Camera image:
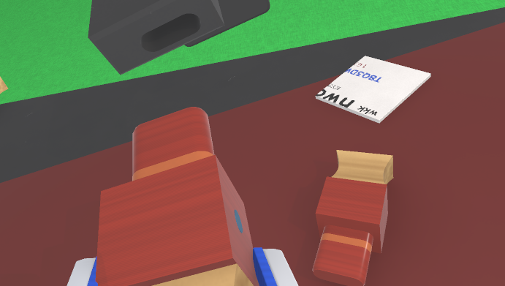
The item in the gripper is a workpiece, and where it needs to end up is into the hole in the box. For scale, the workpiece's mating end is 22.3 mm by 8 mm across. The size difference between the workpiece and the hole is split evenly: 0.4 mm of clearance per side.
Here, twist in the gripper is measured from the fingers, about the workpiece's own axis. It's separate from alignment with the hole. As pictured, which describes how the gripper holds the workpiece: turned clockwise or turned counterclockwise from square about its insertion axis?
It's held turned counterclockwise from square.
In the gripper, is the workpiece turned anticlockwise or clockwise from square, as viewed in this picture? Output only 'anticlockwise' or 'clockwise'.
anticlockwise
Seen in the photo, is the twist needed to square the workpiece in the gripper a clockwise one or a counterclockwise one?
It's a clockwise twist.
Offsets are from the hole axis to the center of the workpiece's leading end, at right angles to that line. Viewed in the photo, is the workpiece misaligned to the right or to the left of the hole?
Left
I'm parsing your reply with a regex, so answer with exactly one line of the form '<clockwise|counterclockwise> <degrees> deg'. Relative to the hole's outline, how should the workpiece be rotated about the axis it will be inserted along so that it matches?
counterclockwise 5 deg
